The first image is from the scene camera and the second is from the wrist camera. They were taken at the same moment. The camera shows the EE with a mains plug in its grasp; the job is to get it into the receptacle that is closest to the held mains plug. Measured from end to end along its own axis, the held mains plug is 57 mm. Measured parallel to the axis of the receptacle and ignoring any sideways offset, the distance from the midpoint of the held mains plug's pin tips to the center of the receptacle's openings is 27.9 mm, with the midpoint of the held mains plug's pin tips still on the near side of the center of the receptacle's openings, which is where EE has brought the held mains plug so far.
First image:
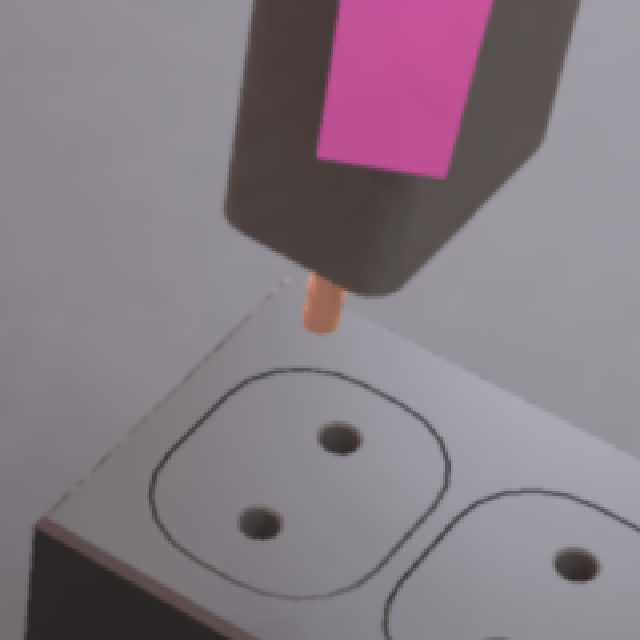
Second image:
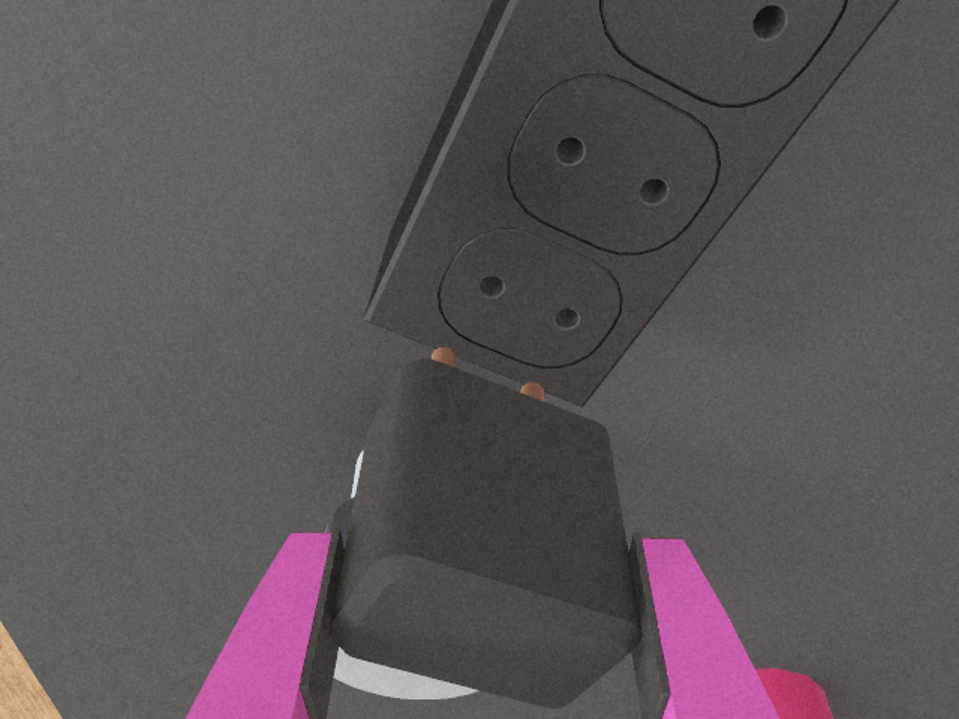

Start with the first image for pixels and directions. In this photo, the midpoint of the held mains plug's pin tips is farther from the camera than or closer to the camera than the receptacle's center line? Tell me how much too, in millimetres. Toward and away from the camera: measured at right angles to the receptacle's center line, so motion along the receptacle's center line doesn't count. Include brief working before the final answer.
The first image: tip at (363, 280), receptacle at (300, 480)
The second image: tip at (488, 372), receptacle at (529, 303)
Let g be the gap along the axis, d the offset away from the first image's camera, and s the offset to the right in the first image
s ≈ 2.8 mm
In the first image it looks 25.1 mm out along the axis: 0.7 g + 0.72 d = 25.1
In the second image it looks -7.8 mm across the axis (right is positive): -1.0 d + 0.05 s = -7.8
Solving: g = 27.7 mm, d = 7.9 mm
Answer: Farther, 7.9 mm

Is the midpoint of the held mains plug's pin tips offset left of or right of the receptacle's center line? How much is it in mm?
Right, 2.8 mm

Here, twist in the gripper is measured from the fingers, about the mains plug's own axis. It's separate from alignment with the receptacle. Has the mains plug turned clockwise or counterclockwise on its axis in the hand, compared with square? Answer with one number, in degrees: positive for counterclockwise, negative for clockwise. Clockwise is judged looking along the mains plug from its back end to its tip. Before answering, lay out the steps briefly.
Across its tip, its midline runs from (349, 272) to (377, 288)
Square in the fingers, that would run from (346, 277) to (380, 283)
So it's rolled about 26° clockwise
Answer: -26
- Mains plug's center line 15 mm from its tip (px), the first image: (382, 189)
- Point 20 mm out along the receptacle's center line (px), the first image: (322, 368)
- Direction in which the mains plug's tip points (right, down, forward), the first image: [-0.01, 0.57, 0.82]
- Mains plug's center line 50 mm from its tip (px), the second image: (485, 602)
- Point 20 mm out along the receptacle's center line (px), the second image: (529, 359)
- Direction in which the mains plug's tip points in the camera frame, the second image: [0.02, -0.63, 0.78]
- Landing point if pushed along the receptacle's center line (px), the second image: (494, 291)
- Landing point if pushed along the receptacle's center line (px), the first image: (330, 440)

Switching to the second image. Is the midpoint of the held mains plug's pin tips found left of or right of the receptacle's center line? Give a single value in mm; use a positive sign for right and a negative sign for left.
-7.9
